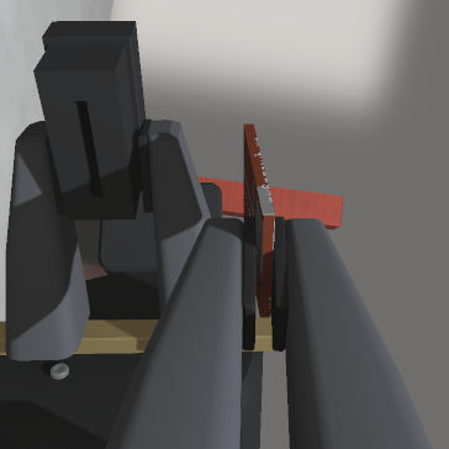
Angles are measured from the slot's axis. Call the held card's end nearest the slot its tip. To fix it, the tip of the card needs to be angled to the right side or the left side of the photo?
It needs to be angled to the right side.

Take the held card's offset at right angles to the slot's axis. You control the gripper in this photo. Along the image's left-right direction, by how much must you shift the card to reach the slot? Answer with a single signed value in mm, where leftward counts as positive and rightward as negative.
+34.9 mm

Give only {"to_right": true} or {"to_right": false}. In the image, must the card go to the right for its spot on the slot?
{"to_right": false}

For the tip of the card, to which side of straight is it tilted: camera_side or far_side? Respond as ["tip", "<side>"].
["tip", "far_side"]
